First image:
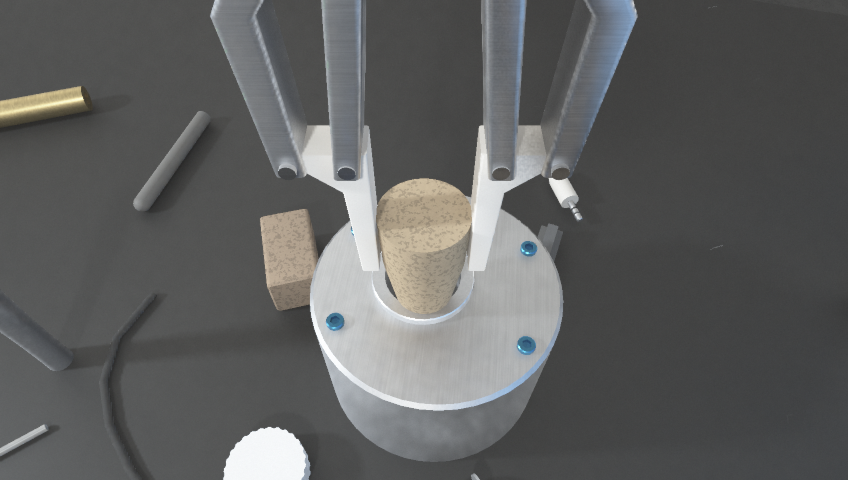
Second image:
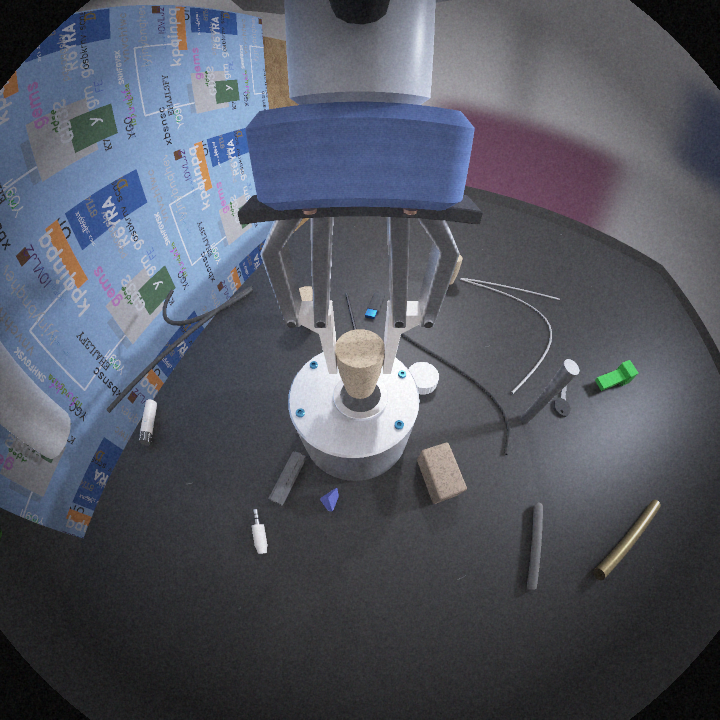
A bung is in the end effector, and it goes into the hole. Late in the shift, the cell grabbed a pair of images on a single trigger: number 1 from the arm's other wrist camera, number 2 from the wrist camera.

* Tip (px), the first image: (423, 289)
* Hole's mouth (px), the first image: (422, 274)
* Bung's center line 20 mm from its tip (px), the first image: (423, 256)
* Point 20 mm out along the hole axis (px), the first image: (423, 242)
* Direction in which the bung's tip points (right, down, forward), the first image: [0.00, 0.61, 0.80]
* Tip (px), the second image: (359, 385)
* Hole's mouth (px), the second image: (360, 394)
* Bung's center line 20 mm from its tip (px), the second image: (359, 369)
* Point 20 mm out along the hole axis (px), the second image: (360, 377)
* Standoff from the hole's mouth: 0.4 mm
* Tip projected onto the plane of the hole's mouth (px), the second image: (359, 386)
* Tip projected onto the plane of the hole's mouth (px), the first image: (423, 289)
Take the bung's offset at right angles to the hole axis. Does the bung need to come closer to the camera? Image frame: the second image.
Yes.
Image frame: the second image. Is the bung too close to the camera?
No.
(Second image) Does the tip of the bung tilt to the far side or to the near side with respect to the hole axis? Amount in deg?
1 deg to the far side
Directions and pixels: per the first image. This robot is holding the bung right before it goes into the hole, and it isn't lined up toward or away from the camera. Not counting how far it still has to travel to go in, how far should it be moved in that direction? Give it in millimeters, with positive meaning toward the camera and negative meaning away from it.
-6.5 mm
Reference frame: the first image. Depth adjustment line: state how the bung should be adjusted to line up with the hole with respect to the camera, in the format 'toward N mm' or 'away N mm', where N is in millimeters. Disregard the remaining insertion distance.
away 6.5 mm
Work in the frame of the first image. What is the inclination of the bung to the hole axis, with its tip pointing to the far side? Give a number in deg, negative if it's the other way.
-1
